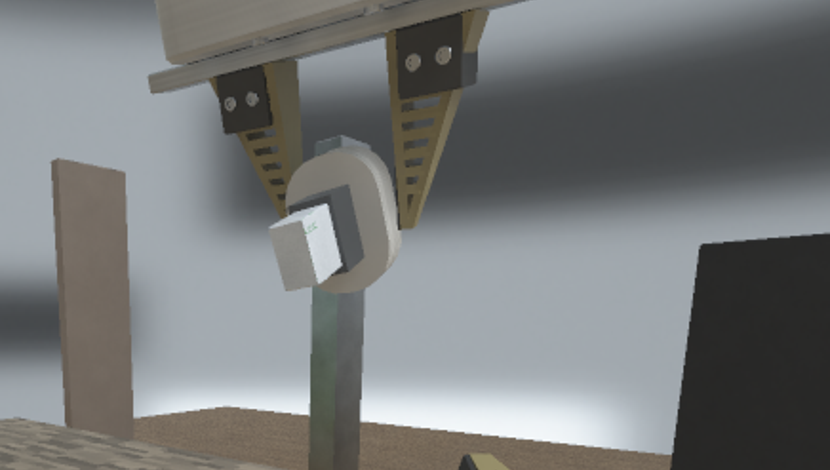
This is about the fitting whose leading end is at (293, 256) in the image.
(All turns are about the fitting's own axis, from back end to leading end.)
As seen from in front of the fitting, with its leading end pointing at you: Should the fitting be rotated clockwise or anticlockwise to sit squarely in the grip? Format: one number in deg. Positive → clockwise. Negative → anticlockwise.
+8.3
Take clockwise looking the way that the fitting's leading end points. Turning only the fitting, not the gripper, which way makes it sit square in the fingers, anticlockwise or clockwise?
anticlockwise
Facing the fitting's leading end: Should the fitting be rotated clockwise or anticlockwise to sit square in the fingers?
clockwise
